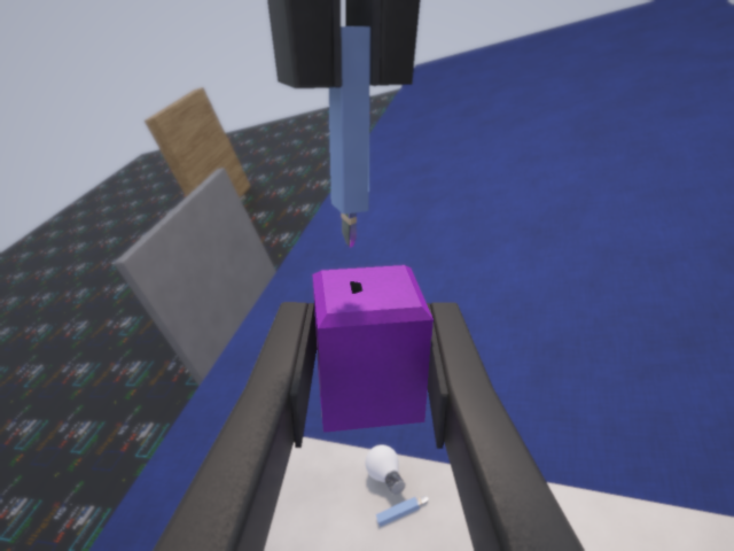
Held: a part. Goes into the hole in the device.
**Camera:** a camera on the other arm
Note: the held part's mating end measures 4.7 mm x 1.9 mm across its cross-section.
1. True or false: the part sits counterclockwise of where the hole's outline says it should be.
True.
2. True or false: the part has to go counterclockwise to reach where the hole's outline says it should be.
False.
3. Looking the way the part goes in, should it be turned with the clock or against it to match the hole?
With it
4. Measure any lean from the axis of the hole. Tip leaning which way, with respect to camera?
Toward the camera.
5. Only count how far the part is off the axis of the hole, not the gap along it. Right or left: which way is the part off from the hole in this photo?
It's off to the left.
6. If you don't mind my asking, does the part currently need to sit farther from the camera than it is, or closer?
farther
